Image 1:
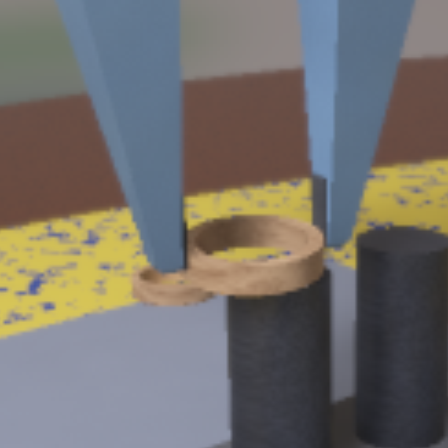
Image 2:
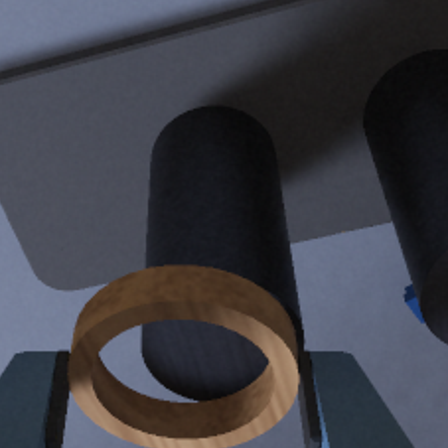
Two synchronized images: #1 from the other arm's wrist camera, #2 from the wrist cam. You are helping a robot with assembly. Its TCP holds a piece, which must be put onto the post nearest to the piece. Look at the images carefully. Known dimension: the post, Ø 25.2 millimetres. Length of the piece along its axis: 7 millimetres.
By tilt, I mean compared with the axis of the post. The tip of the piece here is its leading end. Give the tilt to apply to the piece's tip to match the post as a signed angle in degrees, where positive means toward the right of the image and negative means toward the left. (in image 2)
-2°
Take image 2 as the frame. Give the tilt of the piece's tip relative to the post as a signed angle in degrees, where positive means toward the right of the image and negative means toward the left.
+2°
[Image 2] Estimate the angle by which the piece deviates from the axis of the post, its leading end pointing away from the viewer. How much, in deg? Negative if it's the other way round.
-5
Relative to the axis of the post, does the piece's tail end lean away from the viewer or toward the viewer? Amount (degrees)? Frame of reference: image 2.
away, 5°
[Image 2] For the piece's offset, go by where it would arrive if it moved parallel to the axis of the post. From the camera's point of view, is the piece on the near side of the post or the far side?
The near side.
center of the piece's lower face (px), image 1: [252, 268]
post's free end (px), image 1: [278, 273]
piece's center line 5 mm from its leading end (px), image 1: [251, 248]
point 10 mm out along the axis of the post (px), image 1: [276, 232]
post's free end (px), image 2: [222, 346]
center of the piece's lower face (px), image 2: [184, 346]
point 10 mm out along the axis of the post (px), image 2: [224, 393]
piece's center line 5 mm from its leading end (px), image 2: [183, 371]
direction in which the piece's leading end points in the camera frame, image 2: [0.04, -0.73, 0.68]
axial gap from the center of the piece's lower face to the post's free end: 2 mm
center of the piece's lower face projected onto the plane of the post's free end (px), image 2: [184, 339]
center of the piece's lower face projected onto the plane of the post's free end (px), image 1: [252, 274]
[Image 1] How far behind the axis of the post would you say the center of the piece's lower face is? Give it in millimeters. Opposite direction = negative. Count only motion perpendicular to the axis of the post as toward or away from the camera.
-1
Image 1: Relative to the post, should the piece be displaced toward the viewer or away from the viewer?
Away from the viewer
